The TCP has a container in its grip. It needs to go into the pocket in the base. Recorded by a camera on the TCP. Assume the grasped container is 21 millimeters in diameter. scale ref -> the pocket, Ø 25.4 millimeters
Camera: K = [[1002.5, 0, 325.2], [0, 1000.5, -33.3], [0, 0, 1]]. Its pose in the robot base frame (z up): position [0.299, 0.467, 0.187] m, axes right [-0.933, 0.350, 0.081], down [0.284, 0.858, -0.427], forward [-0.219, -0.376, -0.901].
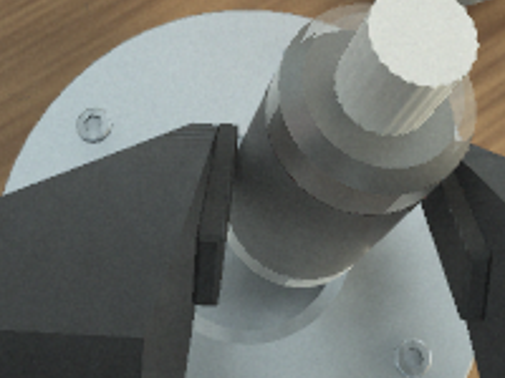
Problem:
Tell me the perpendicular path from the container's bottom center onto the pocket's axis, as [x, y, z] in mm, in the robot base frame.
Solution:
[5.9, -0.5, 0.0]
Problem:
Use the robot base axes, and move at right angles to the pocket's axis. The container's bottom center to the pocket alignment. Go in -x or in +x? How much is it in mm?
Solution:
5.9 mm +x
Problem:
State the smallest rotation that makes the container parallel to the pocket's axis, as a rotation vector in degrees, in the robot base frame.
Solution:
[-2, 11, 0]
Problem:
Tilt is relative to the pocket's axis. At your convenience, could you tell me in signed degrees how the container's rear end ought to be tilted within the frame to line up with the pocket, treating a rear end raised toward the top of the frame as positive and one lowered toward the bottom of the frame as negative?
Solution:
-6°
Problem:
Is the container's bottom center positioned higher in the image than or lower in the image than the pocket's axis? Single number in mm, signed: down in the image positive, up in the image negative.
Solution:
-1.6
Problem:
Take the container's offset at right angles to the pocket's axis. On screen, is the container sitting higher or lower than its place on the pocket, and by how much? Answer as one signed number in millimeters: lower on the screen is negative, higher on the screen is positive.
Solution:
+1.6 mm
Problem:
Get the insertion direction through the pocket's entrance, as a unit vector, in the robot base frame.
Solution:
[0.00, 0.00, -1.00]
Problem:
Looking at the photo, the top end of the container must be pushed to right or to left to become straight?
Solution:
left
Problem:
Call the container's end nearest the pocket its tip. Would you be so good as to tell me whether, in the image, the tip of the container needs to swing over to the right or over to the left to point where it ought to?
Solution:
It needs to swing 9° over to the right.
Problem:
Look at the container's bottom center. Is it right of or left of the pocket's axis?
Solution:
Right
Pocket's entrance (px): [250, 234]
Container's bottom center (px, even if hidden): [294, 211]
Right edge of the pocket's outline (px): [339, 235]
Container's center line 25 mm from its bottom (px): [341, 146]
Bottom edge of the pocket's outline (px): [247, 329]
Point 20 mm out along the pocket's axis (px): [252, 204]
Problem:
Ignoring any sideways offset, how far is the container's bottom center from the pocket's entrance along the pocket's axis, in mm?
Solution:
Unclear when looking along the axis: roughly 3 to 18 mm. A side view would help.
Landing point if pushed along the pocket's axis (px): [291, 223]
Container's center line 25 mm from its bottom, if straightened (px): [306, 165]
